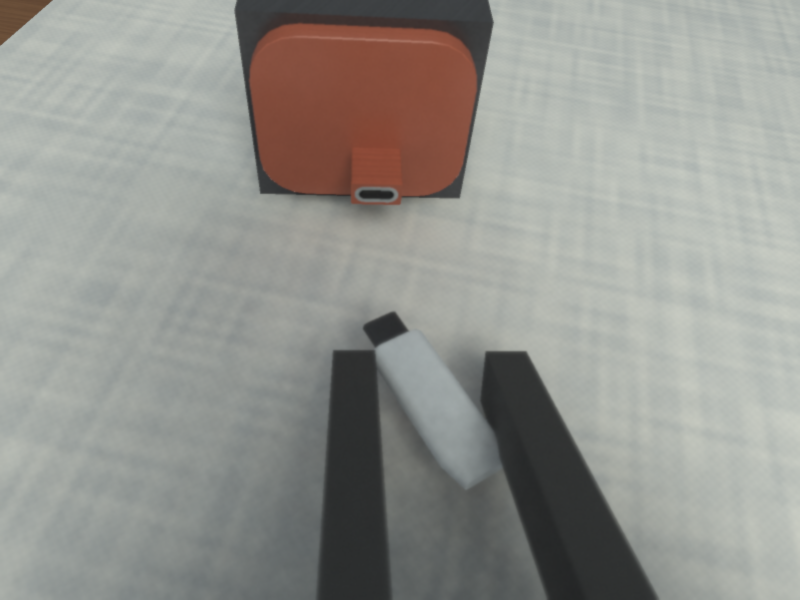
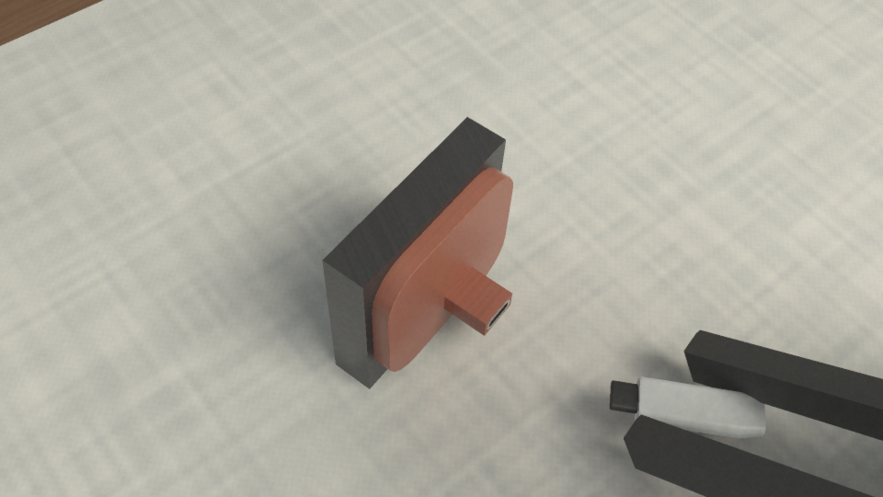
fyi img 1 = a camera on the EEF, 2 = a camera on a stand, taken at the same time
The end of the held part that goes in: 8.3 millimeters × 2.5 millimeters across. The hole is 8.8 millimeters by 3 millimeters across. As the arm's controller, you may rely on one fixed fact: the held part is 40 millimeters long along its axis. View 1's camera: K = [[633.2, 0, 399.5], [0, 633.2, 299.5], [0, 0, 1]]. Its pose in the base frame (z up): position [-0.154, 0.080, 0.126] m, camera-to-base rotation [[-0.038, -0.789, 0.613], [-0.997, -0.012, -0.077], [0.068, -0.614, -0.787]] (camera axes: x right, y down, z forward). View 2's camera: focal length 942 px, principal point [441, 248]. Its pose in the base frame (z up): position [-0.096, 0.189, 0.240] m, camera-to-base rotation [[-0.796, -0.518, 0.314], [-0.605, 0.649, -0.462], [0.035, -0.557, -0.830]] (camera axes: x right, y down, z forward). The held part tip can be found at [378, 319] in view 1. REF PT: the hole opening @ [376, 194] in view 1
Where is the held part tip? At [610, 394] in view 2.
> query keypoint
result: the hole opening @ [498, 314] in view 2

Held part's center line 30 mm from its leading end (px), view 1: [456, 432]
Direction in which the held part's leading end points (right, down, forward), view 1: [-0.52, -0.71, 0.47]
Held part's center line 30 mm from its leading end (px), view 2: [724, 412]
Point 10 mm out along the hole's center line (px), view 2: [528, 334]
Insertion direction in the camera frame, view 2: [-0.80, -0.52, 0.31]
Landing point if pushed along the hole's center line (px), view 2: [497, 319]
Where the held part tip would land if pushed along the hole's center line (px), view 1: [376, 202]

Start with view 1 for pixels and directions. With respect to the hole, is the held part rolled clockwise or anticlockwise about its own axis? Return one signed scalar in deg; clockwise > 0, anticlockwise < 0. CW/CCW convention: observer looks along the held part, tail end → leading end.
0.0

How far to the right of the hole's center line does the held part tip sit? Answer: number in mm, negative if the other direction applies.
-0.1

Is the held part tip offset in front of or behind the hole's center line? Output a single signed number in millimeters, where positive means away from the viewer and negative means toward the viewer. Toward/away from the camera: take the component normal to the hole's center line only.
+2.8

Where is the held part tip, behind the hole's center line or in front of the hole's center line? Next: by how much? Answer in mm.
Behind, 2.8 mm

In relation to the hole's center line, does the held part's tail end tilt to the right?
Yes

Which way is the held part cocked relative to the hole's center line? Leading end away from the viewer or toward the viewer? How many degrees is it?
Toward, 3.7°

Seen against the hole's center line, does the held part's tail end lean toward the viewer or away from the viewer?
Away
